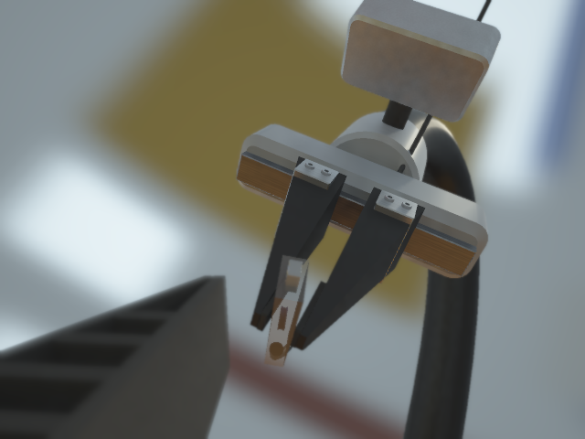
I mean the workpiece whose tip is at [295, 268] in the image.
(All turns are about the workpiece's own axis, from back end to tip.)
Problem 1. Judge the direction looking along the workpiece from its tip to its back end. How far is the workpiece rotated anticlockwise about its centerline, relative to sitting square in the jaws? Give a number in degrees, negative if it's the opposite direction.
17
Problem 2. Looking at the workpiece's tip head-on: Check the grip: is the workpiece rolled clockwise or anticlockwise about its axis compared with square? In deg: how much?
anticlockwise, 17 deg
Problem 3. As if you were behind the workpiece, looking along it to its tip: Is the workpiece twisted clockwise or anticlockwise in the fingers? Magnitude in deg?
clockwise, 17 deg
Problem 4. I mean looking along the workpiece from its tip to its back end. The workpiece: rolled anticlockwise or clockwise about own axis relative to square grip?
anticlockwise
